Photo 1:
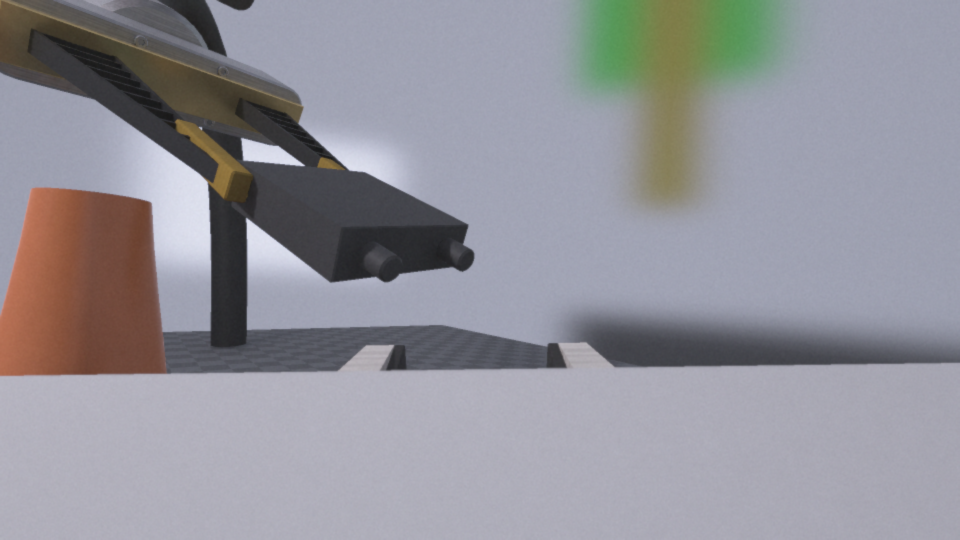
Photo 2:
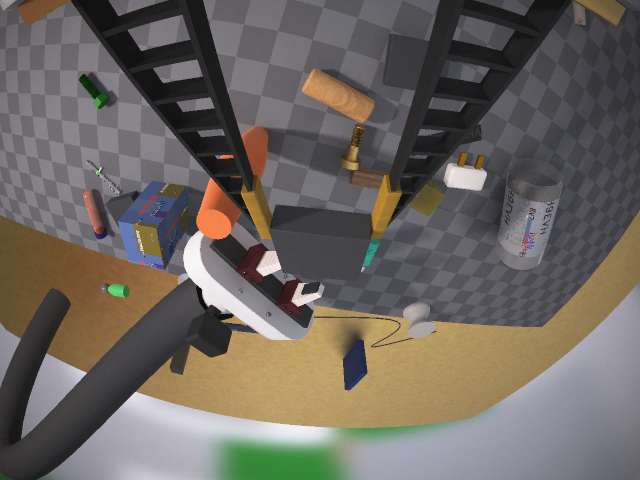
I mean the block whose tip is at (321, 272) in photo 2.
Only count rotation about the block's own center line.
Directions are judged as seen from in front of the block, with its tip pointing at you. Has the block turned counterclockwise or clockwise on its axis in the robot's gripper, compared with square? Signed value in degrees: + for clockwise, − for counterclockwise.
-7
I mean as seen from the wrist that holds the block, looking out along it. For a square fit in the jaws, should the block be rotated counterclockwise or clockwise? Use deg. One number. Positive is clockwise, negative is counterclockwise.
-7
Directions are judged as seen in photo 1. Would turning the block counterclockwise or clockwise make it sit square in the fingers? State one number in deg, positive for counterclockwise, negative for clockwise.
-7
